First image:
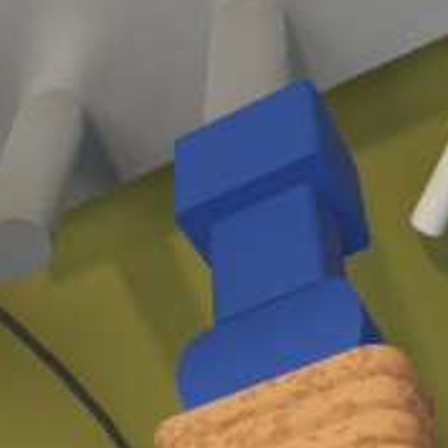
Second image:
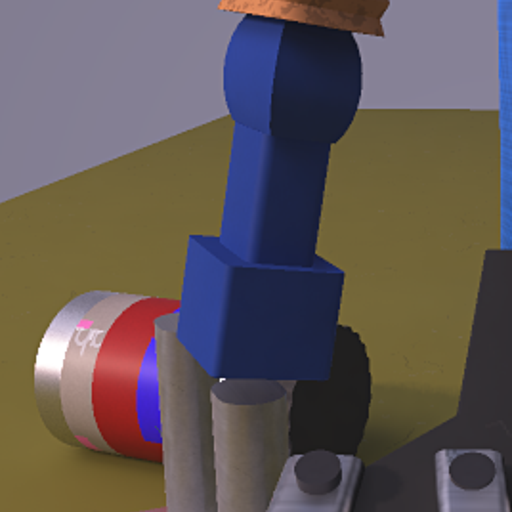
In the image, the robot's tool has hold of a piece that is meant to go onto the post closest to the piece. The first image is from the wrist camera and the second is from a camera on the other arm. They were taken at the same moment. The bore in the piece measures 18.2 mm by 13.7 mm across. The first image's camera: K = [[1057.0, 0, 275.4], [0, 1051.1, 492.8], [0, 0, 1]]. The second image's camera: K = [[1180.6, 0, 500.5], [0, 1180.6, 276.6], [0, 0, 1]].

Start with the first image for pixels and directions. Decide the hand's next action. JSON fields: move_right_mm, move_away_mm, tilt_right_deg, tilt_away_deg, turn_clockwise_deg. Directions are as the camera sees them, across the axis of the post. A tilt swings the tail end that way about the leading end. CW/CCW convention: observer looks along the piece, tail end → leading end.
{"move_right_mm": -3.8, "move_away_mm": 0.0, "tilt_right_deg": -4, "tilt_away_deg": -10, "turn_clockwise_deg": 1}
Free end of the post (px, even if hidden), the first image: (246, 143)
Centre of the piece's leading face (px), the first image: (267, 156)
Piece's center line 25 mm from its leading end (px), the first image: (276, 246)
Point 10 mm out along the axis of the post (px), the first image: (246, 168)
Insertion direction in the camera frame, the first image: [-0.01, -0.70, 0.71]
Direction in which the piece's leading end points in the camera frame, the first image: [-0.07, -0.81, 0.58]
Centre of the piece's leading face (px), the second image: (250, 358)
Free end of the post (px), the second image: (248, 390)
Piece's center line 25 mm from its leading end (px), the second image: (268, 233)
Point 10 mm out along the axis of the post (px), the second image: (246, 340)
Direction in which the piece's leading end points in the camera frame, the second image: [-0.17, 0.97, 0.17]
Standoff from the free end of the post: 5.2 mm
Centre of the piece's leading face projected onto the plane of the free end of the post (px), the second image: (252, 383)
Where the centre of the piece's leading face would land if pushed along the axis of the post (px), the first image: (267, 143)
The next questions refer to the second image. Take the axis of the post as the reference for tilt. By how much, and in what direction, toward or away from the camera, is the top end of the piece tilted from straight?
1.5° away from the camera
